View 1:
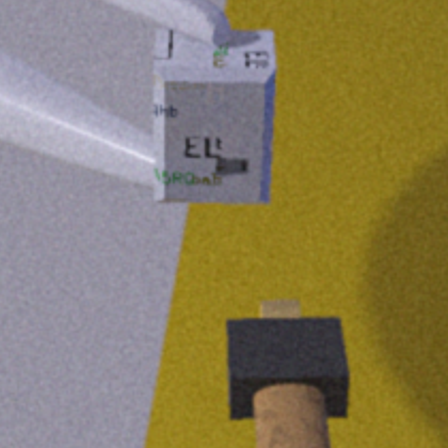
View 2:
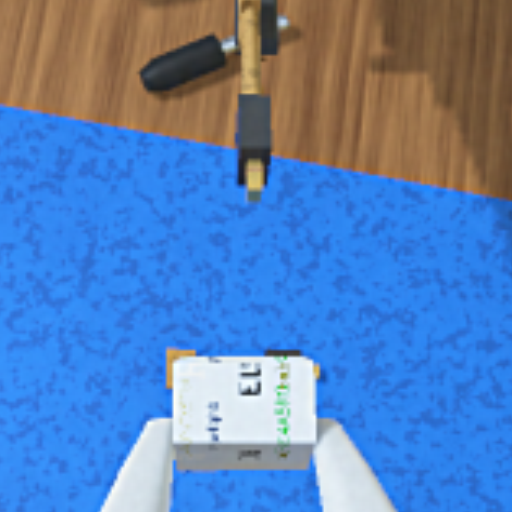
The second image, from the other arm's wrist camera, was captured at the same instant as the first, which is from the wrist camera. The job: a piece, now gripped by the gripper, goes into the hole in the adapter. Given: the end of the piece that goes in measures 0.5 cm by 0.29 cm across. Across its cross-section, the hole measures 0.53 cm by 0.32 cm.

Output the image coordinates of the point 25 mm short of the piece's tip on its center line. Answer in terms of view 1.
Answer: (291, 426)
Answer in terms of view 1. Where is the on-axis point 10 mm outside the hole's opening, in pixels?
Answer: (233, 198)
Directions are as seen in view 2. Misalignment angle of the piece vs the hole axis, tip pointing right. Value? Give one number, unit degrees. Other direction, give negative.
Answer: 0
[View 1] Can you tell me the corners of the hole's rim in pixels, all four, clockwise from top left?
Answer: (216, 158), (249, 158), (248, 176), (215, 175)
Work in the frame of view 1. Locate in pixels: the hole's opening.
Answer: (232, 167)
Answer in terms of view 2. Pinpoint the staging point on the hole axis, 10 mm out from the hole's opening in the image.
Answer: (264, 327)
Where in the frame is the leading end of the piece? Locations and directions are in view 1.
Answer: (279, 308)
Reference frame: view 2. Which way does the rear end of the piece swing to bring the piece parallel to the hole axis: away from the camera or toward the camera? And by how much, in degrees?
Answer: Toward, 1°
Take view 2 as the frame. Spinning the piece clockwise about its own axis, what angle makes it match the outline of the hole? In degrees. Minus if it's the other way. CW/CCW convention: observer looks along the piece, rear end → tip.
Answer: +2
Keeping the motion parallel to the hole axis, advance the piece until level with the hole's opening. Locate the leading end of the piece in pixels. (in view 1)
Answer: (268, 161)
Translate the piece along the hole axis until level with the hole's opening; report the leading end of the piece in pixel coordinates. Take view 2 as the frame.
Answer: (258, 387)
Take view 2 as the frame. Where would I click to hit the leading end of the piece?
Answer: (254, 196)
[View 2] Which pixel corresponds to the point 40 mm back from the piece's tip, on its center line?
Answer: (250, 37)
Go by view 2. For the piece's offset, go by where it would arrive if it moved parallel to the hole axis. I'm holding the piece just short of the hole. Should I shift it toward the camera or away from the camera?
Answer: I should shift it toward the camera.
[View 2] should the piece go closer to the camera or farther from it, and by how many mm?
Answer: closer to the camera, 5.7 mm
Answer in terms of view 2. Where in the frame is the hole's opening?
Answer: (265, 377)
